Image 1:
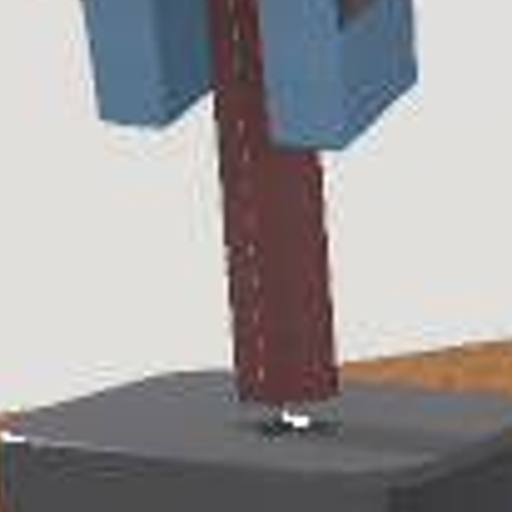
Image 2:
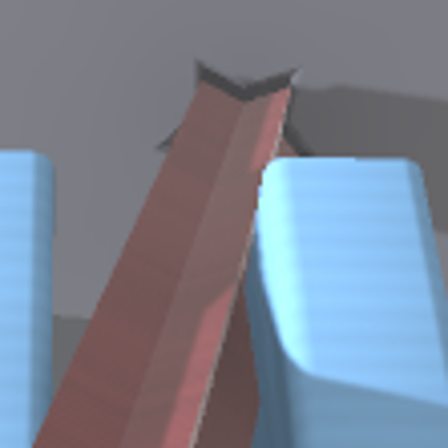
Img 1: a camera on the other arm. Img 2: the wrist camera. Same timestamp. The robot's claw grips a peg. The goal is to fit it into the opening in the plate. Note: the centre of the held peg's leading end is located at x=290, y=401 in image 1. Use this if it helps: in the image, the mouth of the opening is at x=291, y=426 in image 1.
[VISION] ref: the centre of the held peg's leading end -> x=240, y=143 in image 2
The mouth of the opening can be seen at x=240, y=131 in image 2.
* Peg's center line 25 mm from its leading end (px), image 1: x=272, y=169
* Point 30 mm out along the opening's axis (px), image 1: x=289, y=147
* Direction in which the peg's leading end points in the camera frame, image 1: [0.09, 0.98, 0.16]
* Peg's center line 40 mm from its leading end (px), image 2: x=168, y=352
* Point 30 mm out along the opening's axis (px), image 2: x=241, y=296
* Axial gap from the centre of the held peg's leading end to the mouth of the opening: 2.8 mm
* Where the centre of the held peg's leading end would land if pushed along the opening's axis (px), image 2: x=240, y=130
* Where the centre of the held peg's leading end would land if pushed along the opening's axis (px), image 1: x=291, y=426
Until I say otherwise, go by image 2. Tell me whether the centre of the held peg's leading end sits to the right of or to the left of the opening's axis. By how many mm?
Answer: 0.0 mm
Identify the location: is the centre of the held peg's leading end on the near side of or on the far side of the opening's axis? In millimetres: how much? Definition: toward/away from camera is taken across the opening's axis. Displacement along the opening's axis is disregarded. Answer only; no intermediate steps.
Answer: Near side, 0.1 mm
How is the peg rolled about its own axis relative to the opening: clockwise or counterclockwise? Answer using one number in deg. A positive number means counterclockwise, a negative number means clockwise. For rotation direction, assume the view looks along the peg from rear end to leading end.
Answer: 1.5
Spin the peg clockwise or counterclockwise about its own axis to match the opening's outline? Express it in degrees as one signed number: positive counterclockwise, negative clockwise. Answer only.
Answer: -1.5
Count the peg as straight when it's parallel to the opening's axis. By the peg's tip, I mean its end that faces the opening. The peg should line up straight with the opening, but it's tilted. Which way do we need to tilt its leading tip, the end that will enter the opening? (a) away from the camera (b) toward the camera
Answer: b
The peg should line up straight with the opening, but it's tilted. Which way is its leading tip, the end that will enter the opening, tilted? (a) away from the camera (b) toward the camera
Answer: a
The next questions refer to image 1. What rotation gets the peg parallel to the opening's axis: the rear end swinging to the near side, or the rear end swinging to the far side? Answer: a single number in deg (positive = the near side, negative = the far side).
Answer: 5.7
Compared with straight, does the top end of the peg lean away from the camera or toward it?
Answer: away
